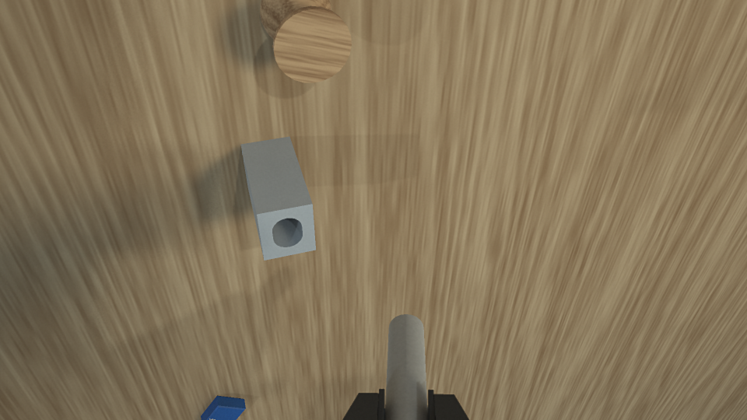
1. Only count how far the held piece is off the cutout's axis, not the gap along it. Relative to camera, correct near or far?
Far
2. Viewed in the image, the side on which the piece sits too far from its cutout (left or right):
Right
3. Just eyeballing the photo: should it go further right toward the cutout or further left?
It should go further left.
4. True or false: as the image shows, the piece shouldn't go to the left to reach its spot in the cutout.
False
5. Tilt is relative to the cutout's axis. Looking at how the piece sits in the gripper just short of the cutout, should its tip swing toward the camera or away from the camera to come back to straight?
Its tip should swing 21° toward the camera.
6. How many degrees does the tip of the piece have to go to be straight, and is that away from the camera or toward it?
21°, toward the camera
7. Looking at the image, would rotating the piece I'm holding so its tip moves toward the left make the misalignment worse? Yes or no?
No
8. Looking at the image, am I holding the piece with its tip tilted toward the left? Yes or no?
No
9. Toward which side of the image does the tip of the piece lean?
Right
